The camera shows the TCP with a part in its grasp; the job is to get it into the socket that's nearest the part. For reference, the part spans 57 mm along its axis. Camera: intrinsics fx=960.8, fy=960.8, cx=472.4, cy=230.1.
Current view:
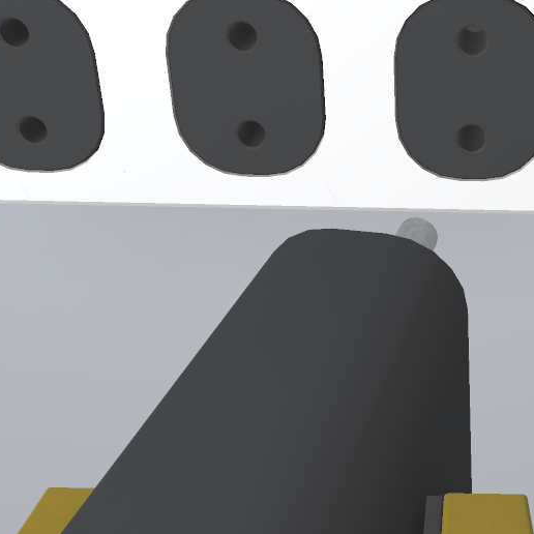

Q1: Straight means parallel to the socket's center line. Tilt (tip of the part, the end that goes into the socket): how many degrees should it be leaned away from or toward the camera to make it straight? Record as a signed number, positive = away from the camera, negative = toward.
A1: 6°

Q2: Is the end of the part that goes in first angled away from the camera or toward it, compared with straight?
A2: toward

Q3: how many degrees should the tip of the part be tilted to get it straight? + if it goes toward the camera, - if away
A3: -6°

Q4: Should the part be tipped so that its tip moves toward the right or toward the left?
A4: Its tip should move toward the left.

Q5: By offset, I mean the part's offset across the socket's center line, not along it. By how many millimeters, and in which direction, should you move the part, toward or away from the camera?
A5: 1.8 mm toward the camera

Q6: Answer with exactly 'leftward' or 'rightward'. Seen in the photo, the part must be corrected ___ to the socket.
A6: rightward

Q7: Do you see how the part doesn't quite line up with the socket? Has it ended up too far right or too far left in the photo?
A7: It's ended up too far left.

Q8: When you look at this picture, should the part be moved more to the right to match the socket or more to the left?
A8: right
